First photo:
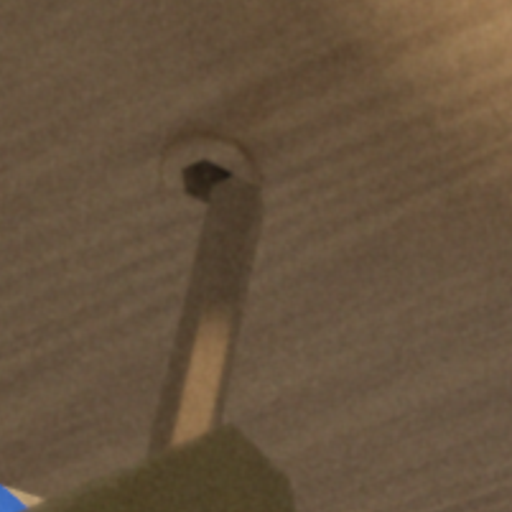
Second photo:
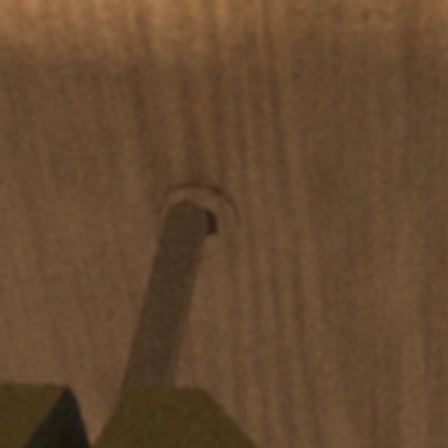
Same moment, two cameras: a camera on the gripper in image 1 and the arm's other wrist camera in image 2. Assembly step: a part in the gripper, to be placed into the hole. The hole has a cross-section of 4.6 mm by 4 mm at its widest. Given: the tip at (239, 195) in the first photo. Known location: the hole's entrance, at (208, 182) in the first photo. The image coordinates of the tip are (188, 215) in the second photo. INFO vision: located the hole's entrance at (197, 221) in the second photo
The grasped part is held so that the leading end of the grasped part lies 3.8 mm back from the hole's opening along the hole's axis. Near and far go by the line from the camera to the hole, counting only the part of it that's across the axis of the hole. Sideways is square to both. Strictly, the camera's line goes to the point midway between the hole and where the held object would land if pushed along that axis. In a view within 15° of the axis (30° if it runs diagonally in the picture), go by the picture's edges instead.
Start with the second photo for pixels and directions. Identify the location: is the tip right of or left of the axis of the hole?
Left

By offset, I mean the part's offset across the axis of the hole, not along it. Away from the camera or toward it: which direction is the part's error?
Toward the camera.

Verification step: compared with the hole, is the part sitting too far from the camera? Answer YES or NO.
NO

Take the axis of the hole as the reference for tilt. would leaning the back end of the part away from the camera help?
yes

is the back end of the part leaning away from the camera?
no

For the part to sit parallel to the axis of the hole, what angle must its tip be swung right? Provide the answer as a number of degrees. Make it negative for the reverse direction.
1
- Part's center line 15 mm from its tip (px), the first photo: (209, 325)
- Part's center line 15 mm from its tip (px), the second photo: (164, 313)
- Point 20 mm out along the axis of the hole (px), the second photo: (160, 357)
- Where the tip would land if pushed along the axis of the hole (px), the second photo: (194, 191)
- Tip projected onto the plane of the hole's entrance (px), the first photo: (248, 167)

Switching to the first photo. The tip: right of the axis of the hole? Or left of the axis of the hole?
Right

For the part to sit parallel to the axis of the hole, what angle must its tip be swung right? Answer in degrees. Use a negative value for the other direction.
3

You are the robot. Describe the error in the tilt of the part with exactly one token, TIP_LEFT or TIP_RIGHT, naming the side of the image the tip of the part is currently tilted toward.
TIP_LEFT
